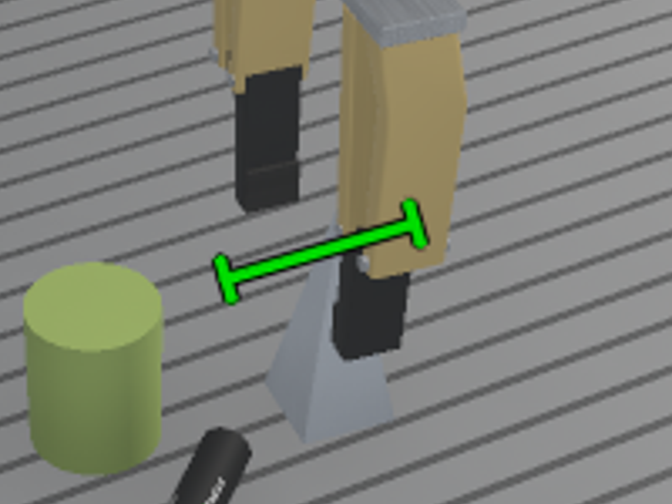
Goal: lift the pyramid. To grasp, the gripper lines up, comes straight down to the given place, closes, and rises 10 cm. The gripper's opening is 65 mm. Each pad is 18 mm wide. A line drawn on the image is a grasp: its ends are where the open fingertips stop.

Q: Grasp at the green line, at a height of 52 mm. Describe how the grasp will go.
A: It's held firmly, and lifts cleanly.
